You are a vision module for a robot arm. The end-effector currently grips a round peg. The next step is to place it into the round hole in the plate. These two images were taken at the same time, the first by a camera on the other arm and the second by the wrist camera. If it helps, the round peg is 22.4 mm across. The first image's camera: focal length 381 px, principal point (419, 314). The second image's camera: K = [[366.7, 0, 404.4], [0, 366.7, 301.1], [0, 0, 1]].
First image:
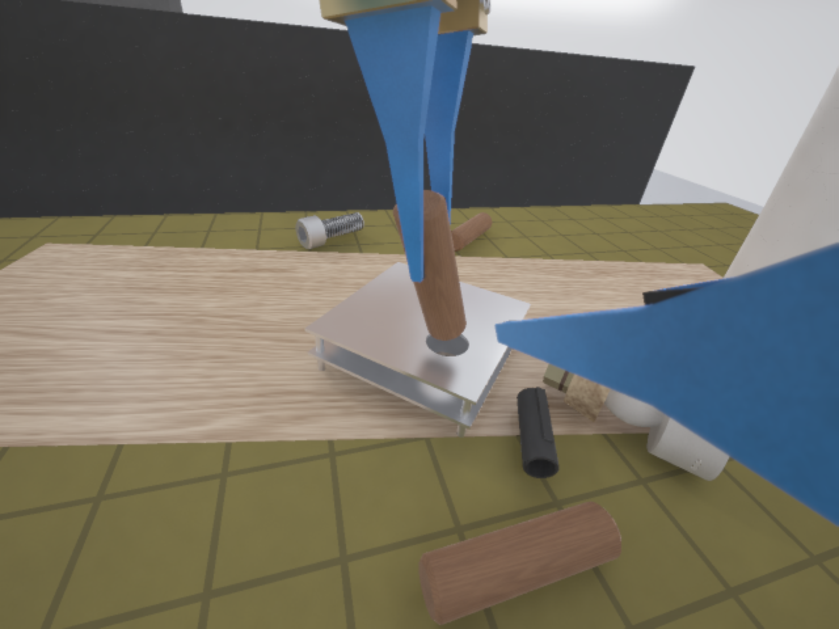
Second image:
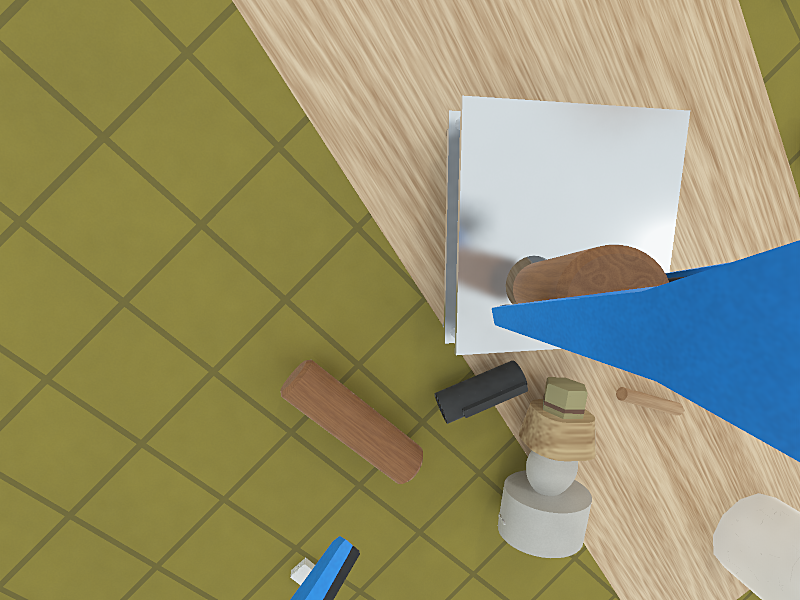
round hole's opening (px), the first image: (447, 342)
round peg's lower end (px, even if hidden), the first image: (447, 326)
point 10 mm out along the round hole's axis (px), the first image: (449, 328)
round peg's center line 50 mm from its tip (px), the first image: (431, 260)
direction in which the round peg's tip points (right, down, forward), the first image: [0.20, 0.64, 0.74]
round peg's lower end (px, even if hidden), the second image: (539, 288)
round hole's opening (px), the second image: (532, 284)
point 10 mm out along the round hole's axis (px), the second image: (544, 287)
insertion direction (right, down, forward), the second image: [-0.18, -0.18, 0.97]
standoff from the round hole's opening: 14 mm
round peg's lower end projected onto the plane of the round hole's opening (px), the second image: (523, 284)
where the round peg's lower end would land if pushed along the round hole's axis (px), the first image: (444, 346)

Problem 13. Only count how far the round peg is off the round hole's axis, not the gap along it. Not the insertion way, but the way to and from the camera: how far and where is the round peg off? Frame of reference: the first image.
4 mm too close to the camera

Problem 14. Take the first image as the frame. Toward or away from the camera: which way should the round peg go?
Away from the camera

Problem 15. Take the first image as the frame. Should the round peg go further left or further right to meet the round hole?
right

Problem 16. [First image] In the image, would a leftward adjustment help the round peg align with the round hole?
No

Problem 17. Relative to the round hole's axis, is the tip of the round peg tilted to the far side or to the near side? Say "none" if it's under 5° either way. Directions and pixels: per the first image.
far side

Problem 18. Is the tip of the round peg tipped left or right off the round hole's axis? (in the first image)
right
